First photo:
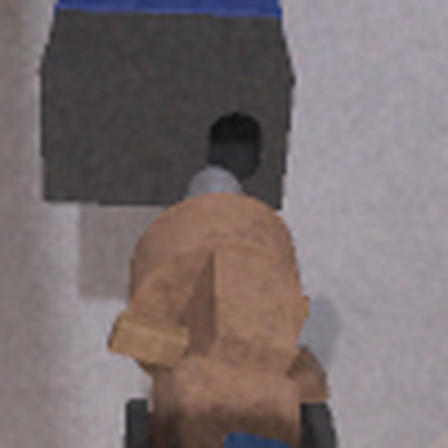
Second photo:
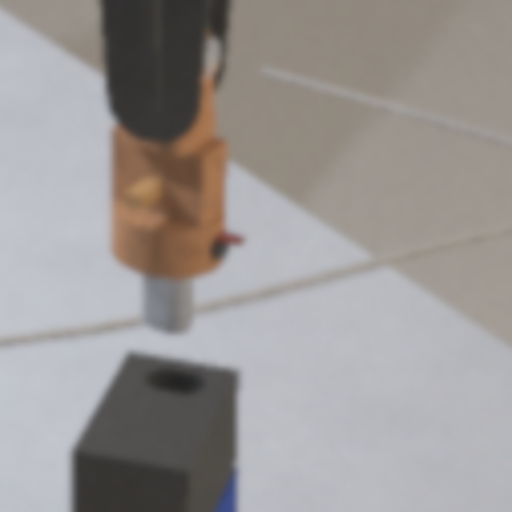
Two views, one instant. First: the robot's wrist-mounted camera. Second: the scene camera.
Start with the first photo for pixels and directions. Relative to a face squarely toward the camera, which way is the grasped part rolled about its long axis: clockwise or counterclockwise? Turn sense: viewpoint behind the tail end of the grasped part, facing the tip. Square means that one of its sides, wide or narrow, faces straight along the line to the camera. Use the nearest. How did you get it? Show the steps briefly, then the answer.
Across its tip, its midline runs from [186, 192] to [230, 205]
Square to the camera, that would run from [185, 200] to [232, 198]
So it's rolled about 23° clockwise
=> clockwise
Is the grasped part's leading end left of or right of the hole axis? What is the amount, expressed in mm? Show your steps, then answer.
Tip at [208, 199], hole at [234, 148]
Gap along the axis ≈ 19.9 mm
Pushed straight in, it lands at [206, 143]
Its miss has a component of 28.1 px left
Scale that way ≈ 5.23 px/mm
Offset = 28.1 / 5.23 = 5.4 mm
=> 5.4 mm left
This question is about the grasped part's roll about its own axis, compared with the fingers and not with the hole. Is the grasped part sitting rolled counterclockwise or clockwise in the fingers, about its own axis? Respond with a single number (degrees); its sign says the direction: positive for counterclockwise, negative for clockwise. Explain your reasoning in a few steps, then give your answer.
Across its tip, its midline runs from [186, 192] to [230, 205]
Square in the fingers, that would run from [185, 198] to [232, 200]
So it's rolled about 17° clockwise
=> -17
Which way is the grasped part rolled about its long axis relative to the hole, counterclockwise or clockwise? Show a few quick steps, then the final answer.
Across its tip, its midline runs from [186, 192] to [230, 205]
Matched to the hole, that would run from [185, 198] to [232, 200]
So it's rolled about 17° clockwise
=> clockwise
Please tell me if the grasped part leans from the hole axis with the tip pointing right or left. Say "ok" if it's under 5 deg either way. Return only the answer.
ok
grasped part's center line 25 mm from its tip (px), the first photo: [213, 287]
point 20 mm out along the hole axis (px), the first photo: [240, 205]
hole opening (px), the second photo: [175, 381]
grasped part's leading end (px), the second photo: [166, 323]
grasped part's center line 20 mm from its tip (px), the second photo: [167, 253]
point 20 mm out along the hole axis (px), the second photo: [176, 312]
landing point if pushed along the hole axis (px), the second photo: [165, 392]
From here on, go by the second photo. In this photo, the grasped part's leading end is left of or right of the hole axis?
left
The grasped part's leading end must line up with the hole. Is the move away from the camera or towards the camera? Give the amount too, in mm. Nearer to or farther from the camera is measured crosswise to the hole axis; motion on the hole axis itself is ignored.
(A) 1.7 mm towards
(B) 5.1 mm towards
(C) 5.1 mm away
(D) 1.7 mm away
C
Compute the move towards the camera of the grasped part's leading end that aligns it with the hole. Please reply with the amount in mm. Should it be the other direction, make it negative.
-5.1
